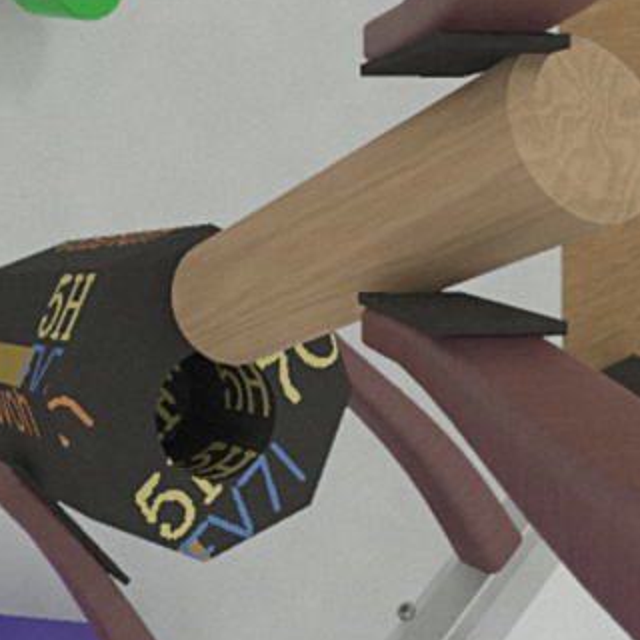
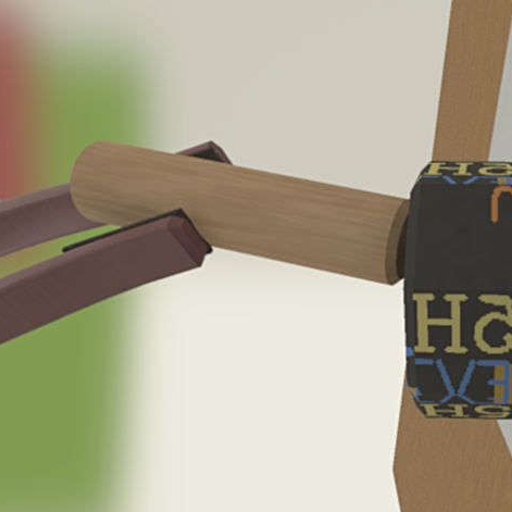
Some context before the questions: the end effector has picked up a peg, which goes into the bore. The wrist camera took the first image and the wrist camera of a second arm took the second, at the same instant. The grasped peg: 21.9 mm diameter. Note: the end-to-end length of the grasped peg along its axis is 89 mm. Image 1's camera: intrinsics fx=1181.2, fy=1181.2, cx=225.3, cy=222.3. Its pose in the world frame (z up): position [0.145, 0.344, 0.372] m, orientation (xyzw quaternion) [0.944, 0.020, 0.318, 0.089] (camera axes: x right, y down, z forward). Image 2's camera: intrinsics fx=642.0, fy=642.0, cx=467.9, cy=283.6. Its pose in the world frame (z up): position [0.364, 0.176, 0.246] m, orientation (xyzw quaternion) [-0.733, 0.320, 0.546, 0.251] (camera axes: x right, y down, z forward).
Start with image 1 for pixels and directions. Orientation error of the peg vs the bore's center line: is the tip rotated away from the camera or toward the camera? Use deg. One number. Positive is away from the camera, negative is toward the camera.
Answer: -1
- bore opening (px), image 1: [217, 413]
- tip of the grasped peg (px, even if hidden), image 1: [225, 303]
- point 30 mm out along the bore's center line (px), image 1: [300, 433]
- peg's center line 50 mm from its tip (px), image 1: [392, 222]
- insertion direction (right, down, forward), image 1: [-0.42, 0.05, 0.90]
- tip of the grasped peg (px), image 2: [408, 244]
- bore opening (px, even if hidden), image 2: [417, 298]
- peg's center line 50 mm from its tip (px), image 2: [226, 206]
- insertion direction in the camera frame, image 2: [1.00, 0.02, -0.03]
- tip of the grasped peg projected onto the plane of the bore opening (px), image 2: [424, 244]
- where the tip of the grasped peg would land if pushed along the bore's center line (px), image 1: [215, 303]
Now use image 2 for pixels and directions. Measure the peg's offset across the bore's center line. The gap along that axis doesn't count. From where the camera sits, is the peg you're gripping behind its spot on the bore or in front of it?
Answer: Behind
